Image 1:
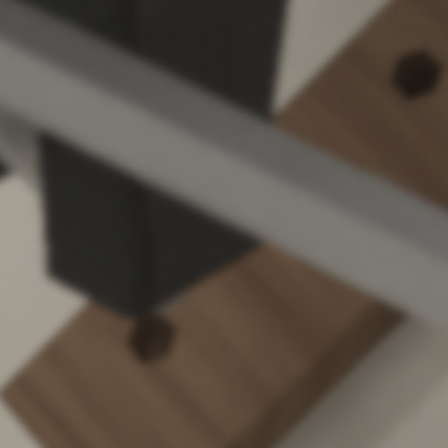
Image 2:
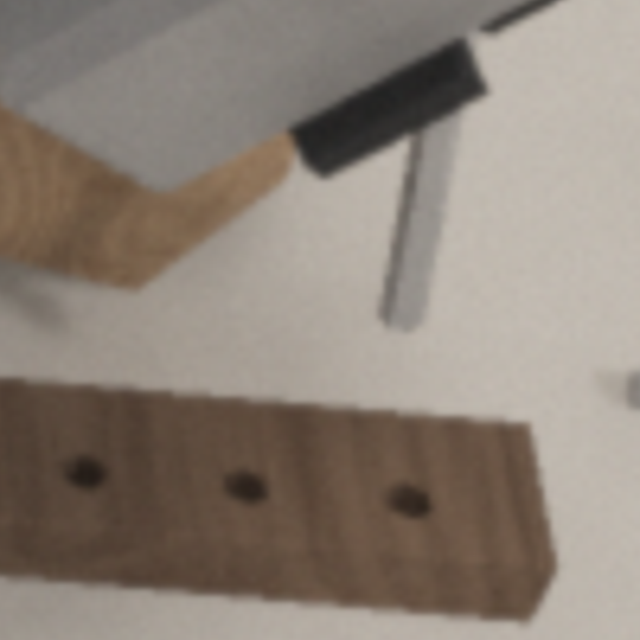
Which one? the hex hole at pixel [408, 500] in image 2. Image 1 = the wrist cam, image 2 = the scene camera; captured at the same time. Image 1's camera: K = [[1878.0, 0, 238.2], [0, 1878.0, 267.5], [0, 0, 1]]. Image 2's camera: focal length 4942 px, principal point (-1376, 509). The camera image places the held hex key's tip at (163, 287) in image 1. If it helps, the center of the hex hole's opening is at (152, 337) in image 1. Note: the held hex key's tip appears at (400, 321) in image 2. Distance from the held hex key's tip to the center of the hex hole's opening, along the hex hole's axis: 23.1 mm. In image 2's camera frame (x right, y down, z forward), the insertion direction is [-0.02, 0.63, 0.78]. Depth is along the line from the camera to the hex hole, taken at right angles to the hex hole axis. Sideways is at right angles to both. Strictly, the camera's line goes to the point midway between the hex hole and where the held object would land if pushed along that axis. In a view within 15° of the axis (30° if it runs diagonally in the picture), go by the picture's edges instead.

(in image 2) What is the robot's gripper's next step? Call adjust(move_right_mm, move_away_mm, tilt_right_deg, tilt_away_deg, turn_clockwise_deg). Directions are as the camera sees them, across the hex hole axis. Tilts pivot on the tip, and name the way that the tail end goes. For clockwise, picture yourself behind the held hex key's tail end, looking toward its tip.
adjust(9.2, -3.2, 11, -8, 19)

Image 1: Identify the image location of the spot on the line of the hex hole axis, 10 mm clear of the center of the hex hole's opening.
(115, 318)

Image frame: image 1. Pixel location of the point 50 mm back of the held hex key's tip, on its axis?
(61, 164)

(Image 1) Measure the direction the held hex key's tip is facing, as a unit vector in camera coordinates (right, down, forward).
[0.09, 0.16, 0.98]

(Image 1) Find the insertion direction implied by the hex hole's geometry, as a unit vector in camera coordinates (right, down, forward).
[0.31, 0.22, 0.93]

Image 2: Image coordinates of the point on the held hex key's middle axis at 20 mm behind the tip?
(427, 177)

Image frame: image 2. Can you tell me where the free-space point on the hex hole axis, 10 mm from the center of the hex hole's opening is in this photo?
(435, 446)

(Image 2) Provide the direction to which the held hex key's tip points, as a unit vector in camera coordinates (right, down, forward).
[0.08, 0.77, 0.63]

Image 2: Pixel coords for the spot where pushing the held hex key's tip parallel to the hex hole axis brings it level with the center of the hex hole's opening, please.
(340, 451)

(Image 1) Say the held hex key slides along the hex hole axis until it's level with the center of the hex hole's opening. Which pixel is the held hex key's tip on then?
(243, 335)
